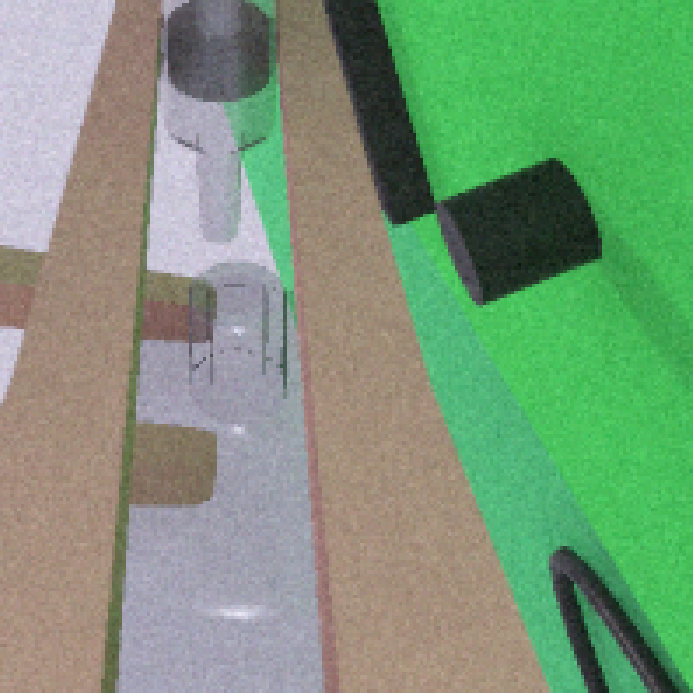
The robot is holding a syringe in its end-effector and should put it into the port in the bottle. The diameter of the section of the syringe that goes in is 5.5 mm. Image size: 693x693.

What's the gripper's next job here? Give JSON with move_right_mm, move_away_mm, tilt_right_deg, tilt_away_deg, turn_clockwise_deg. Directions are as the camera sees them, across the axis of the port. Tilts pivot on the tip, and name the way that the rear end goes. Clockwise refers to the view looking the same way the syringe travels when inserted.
{"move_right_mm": 2.1, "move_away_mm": -0.8, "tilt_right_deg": 0, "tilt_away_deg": 2, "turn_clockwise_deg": 0}
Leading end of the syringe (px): (219, 230)
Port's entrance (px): (237, 293)
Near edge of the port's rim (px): (238, 315)
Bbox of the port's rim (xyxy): [208, 272, 266, 314]
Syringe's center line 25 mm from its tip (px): (219, 49)
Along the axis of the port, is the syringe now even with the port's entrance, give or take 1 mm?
No
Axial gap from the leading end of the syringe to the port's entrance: 8.4 mm
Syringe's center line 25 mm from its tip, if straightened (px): (217, 45)
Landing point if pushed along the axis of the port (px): (220, 288)
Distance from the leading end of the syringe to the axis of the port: 2.2 mm
